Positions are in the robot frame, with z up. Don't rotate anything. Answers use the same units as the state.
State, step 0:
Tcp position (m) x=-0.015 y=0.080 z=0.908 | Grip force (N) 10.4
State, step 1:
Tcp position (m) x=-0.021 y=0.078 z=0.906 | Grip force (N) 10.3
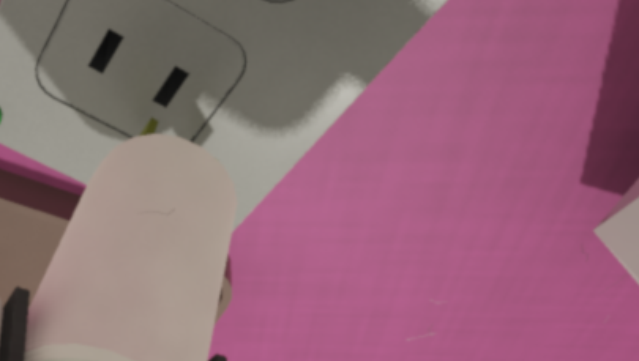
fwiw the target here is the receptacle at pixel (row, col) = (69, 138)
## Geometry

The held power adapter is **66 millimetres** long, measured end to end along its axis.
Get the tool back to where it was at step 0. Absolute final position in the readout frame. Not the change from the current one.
x=-0.015 y=0.080 z=0.908

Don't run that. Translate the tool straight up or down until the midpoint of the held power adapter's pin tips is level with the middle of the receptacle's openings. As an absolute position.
x=-0.021 y=0.078 z=0.902
